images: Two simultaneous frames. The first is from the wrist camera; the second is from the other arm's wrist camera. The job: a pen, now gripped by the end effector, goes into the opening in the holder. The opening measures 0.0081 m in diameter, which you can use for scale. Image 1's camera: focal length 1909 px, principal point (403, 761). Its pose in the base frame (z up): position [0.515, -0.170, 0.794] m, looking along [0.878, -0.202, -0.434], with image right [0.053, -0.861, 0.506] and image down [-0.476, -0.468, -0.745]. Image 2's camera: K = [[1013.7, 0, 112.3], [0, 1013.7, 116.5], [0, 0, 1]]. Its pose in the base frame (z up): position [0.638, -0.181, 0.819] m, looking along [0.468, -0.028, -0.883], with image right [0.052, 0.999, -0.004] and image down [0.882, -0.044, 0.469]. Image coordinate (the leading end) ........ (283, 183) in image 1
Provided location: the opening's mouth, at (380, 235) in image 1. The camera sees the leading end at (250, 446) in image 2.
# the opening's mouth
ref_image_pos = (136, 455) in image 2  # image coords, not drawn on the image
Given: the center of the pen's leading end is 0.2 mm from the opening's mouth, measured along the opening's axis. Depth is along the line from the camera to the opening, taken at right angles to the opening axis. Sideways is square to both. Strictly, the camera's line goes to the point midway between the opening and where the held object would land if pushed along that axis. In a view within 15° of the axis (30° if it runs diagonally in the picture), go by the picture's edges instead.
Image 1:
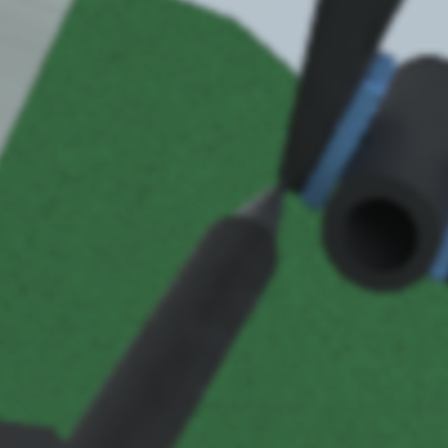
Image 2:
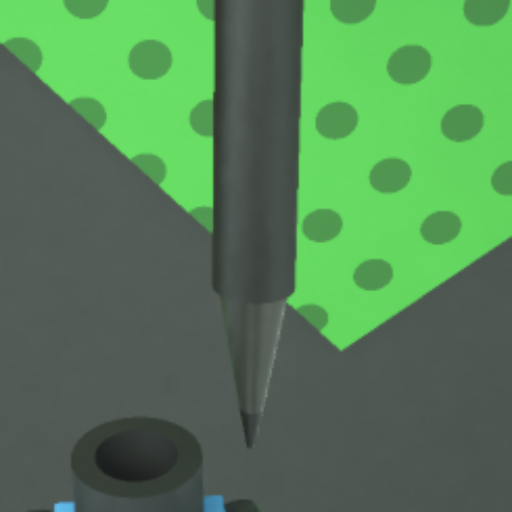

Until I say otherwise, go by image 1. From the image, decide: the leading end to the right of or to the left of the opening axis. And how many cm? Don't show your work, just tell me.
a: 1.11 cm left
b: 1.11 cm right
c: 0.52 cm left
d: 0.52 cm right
a
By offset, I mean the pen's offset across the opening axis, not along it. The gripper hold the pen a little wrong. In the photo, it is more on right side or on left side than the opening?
Left side
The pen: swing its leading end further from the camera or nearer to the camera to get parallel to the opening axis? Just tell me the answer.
further
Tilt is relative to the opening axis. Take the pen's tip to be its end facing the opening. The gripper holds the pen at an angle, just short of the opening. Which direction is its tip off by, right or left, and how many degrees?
Right, 2 degrees
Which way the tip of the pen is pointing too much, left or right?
It points too much to the right.
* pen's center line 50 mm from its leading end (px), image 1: (132, 424)
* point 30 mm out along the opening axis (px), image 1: (328, 365)
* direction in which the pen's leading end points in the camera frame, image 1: [0.20, -0.62, 0.76]
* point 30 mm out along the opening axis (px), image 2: (121, 162)
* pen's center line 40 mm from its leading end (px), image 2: (258, 37)
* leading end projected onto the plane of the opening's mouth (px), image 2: (250, 447)
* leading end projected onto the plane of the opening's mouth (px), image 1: (283, 182)
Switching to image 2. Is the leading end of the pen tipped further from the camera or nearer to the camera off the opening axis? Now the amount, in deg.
nearer, 3°
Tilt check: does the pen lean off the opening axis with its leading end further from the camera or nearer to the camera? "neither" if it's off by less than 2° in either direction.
nearer
